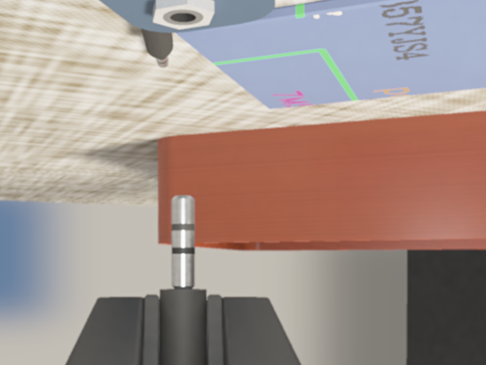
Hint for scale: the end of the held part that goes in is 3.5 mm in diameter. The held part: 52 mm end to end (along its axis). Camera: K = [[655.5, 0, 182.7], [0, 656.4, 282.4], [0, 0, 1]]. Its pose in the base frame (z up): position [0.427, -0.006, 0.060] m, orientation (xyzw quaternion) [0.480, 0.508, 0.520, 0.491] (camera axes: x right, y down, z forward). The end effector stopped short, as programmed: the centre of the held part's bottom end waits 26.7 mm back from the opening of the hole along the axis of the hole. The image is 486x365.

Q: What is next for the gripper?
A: It's lined up and straight, so push it straight in.
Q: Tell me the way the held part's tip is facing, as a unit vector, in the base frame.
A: [0.00, 0.00, -1.00]
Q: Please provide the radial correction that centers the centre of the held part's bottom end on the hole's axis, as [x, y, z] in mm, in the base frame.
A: [0.0, 0.0, 0.0]
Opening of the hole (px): (183, 17)
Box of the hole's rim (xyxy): [169, 12, 196, 22]
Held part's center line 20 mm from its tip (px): (183, 329)
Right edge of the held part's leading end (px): (191, 196)
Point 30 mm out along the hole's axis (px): (183, 218)
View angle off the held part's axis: 84 degrees
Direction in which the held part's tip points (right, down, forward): [0.00, -1.00, -0.02]
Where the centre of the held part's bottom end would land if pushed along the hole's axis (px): (183, 17)
